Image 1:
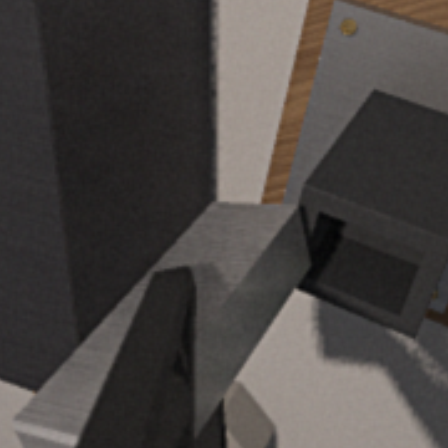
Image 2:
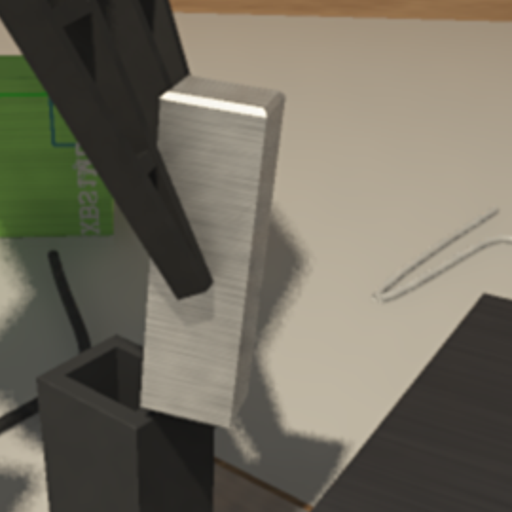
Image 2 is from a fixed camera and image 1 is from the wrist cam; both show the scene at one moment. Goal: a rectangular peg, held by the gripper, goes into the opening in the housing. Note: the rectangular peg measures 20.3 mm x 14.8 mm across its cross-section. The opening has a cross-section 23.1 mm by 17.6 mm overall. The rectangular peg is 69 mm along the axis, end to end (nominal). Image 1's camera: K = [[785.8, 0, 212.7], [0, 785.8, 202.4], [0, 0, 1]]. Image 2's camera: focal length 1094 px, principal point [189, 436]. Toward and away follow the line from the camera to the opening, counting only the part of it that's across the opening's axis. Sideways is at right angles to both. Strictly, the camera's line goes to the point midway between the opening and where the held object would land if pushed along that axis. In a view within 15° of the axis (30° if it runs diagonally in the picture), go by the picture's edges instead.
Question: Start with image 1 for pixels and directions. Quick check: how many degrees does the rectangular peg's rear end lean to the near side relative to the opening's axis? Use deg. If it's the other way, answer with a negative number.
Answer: -5
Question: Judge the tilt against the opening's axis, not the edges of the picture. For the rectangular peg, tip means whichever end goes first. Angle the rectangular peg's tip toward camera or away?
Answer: away
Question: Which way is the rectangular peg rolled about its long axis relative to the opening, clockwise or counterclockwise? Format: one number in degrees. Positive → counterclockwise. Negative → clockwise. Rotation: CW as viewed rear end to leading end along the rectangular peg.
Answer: 23
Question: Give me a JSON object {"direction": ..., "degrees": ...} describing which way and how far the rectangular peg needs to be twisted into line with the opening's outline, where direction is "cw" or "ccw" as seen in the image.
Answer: {"direction": "cw", "degrees": 23}
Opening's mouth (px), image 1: [359, 264]
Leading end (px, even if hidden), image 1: [263, 230]
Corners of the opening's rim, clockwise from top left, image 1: [318, 210], [425, 252], [399, 316], [300, 274]
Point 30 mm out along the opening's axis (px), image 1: [314, 350]
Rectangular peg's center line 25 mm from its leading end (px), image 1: [209, 299]
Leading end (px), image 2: [194, 404]
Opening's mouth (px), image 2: [125, 377]
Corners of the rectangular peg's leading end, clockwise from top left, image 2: [165, 381], [241, 399], [225, 428], [146, 409]
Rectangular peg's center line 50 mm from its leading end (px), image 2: [215, 190]
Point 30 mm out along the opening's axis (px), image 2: [120, 261]
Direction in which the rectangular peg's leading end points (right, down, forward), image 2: [-0.08, 0.83, 0.55]
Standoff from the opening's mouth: 2.0 mm
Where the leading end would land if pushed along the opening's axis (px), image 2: [194, 411]
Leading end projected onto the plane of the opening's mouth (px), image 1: [266, 226]
